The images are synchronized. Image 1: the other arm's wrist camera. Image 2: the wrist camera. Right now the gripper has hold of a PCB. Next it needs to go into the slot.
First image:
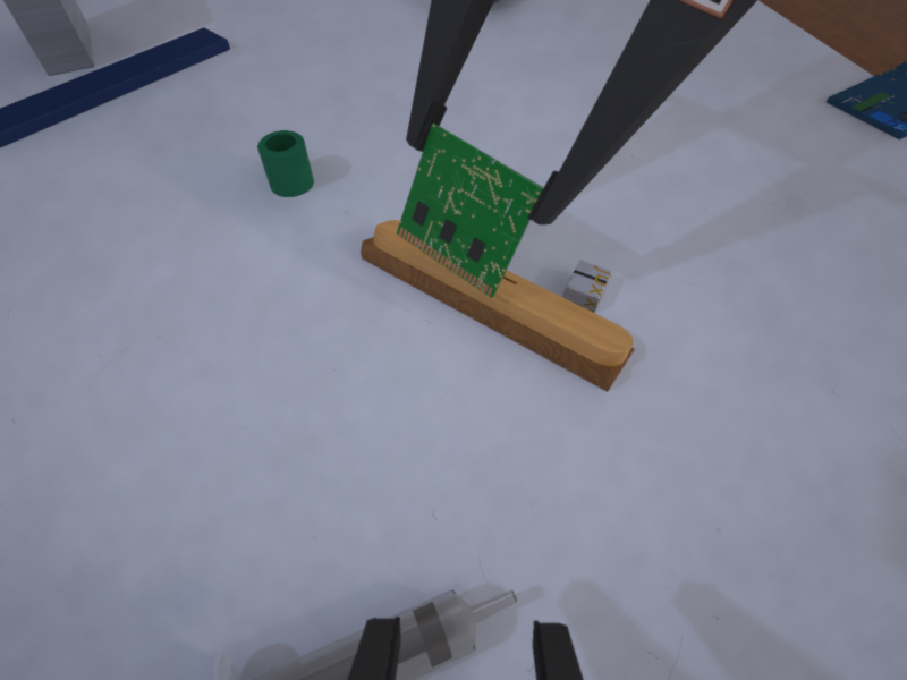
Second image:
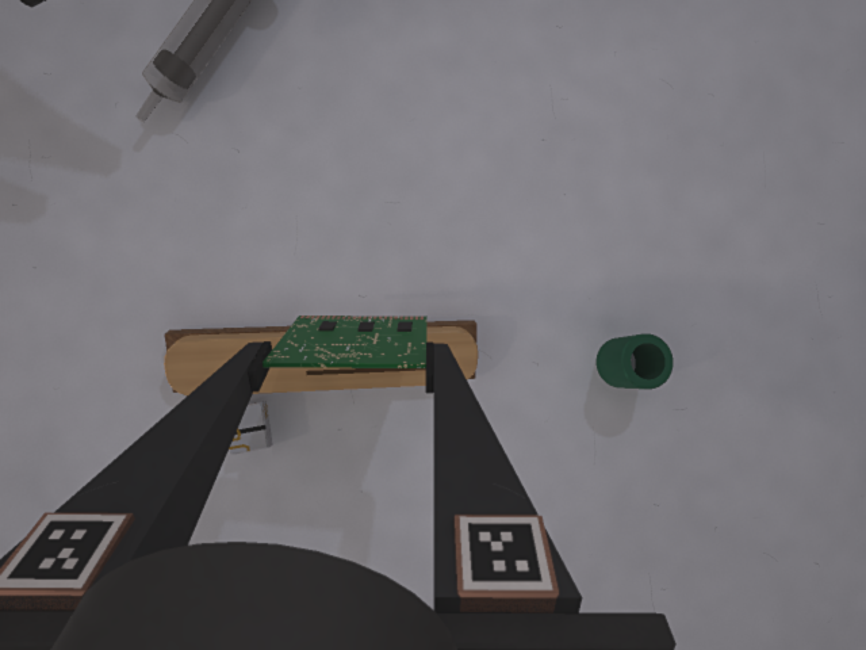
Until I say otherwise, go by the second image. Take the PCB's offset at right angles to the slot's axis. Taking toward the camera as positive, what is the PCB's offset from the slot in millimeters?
24.3 mm
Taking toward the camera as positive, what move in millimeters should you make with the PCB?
-24.3 mm
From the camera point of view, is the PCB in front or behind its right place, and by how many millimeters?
In front, 24.3 mm
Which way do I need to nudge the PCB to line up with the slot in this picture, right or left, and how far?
Right, 1.3 mm
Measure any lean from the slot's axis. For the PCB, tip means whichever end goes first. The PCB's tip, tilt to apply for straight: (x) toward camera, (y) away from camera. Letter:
y
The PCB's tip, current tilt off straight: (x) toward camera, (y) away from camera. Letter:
x
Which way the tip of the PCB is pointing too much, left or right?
It points too much to the right.
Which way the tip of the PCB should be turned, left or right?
It should be turned to the left.
